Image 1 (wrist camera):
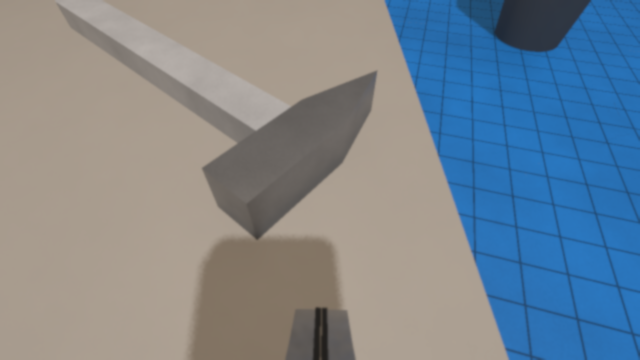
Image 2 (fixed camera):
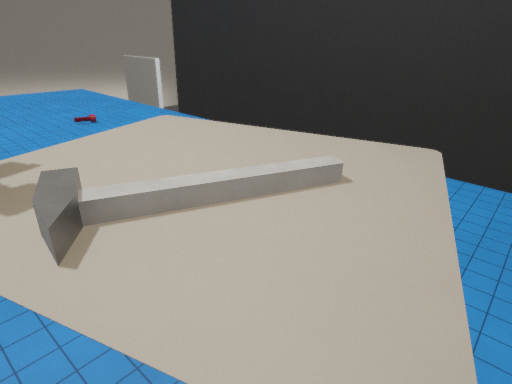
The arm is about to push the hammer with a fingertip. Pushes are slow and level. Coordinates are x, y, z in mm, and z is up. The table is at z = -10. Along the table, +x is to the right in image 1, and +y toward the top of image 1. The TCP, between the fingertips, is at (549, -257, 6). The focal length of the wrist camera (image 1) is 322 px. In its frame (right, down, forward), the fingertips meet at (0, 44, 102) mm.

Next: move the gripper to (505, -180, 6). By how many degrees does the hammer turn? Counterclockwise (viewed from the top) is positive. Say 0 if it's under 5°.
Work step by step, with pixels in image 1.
The push goes from (321, 320) to (227, 148).
In image 1, it goes mostly up.
The center of mass is at (275, 134). Projected to the push's height, it's at (274, 130).
The push's line passes left of the center of mass.
Pushing up, left of the center of mass, turns it clockwise.
Answer: -32

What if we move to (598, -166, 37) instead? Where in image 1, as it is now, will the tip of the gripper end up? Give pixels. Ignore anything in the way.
(437, 72)

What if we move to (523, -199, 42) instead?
(247, 113)

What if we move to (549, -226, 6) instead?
(320, 233)

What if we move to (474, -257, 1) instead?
(94, 325)

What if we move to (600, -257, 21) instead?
(504, 304)

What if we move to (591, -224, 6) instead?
(431, 231)
